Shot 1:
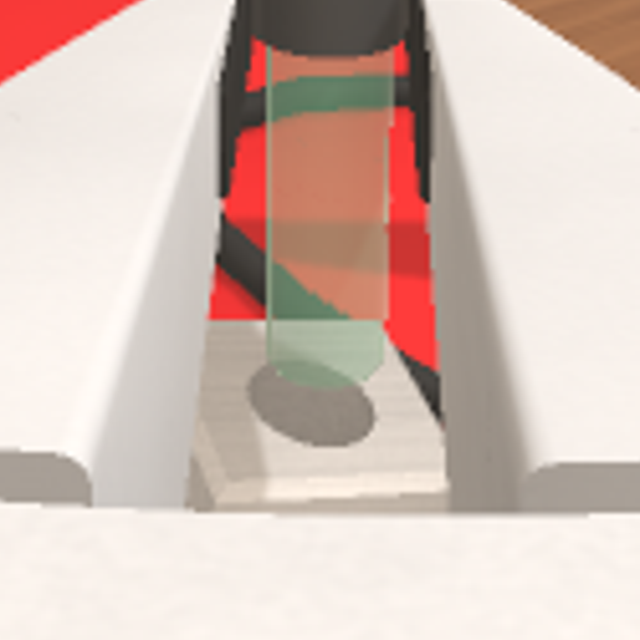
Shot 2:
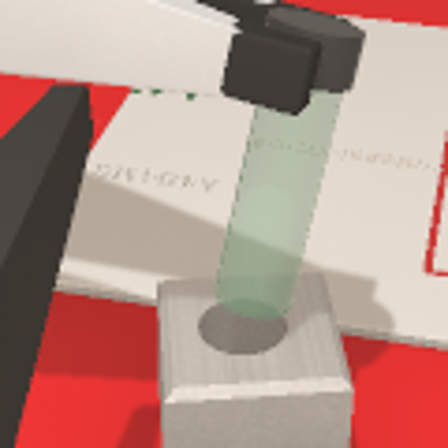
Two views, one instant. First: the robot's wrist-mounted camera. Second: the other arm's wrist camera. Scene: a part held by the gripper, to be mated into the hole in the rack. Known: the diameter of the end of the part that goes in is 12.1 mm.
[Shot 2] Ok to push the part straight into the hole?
Not yet. Swing the part's top 11 degrees left and 13 degrees closer to the camera, pivoting on its leading end. Shift the part 1.2 mm left. Then slide it straight in.
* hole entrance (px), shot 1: x=311, y=402
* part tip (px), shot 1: x=325, y=361
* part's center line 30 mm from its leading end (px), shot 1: x=328, y=98
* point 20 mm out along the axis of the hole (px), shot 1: x=365, y=255
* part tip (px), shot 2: x=251, y=302
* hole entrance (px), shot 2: x=242, y=326
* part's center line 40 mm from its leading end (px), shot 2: x=309, y=56
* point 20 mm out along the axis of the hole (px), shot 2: x=245, y=219
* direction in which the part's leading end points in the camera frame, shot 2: [-0.23, 0.94, 0.25]
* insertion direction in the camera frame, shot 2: [-0.06, 0.87, 0.48]
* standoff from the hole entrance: 4.9 mm
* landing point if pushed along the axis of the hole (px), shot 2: x=250, y=328
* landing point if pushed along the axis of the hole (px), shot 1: x=312, y=395
